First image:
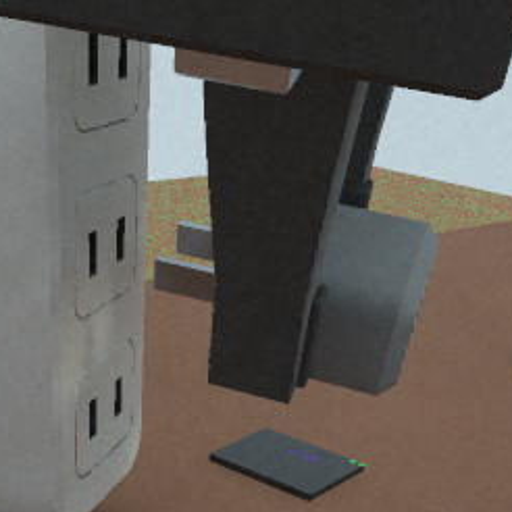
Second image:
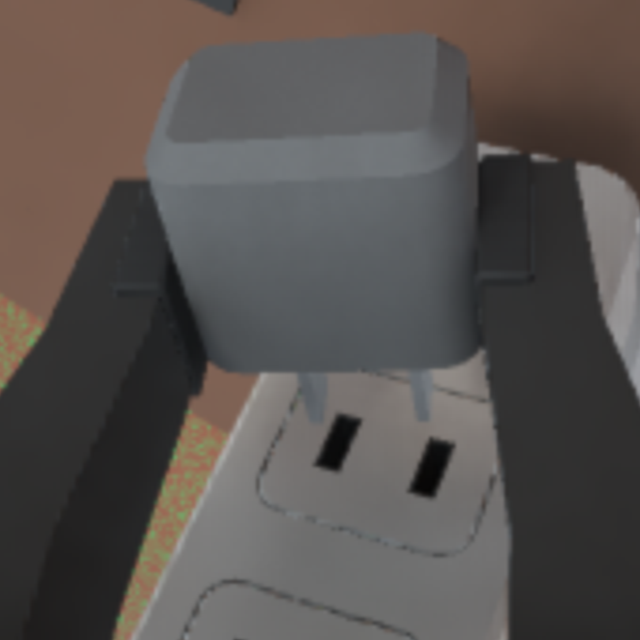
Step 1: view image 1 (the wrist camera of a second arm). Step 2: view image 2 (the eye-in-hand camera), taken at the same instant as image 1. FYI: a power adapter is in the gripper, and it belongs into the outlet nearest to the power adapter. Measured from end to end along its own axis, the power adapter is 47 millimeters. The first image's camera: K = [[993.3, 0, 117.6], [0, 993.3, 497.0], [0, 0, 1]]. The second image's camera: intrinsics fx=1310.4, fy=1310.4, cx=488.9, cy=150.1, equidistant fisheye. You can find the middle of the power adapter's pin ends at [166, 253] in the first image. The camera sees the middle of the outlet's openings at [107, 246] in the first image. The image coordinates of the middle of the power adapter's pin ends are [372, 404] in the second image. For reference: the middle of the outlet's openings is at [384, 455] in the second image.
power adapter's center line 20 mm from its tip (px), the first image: [269, 277]
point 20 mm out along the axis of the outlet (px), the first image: [206, 258]
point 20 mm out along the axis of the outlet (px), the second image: [363, 368]
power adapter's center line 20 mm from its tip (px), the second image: [346, 286]
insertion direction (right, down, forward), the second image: [0.06, 0.68, 0.73]
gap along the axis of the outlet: 12.1 mm
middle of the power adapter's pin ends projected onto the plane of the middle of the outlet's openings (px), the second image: [384, 454]
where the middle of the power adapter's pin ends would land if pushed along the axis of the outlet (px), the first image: [107, 246]
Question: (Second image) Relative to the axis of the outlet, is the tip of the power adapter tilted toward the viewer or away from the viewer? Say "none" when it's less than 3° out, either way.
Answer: toward
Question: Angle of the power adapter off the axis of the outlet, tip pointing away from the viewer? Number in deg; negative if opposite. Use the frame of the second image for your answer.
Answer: -8
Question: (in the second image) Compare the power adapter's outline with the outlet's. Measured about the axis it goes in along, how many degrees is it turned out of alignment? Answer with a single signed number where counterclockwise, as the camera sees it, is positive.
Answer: +17 degrees
